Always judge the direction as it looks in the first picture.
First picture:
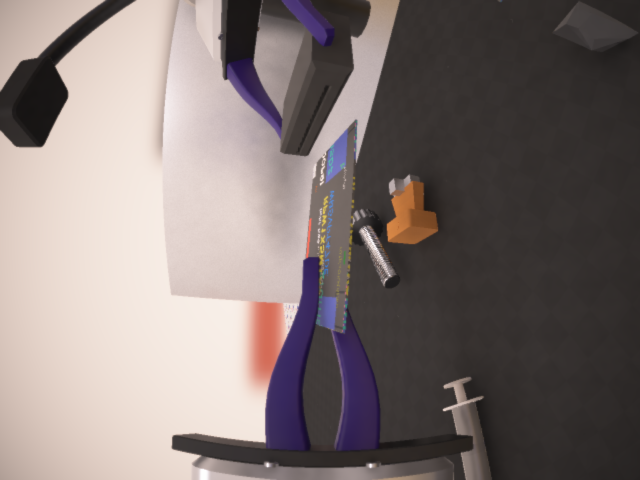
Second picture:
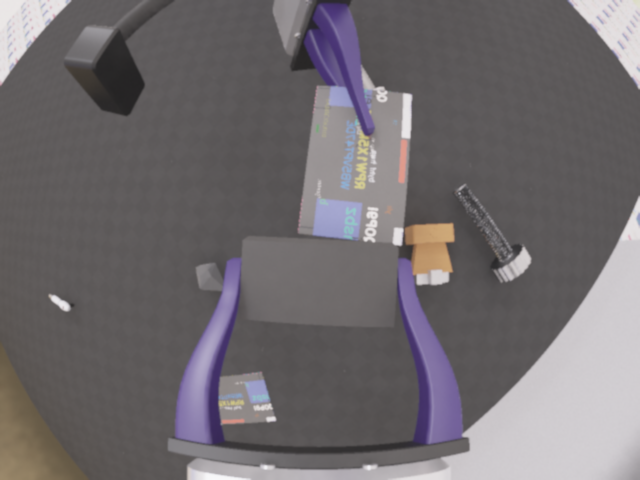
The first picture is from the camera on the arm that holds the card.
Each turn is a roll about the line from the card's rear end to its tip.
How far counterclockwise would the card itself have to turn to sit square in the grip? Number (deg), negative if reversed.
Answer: 21
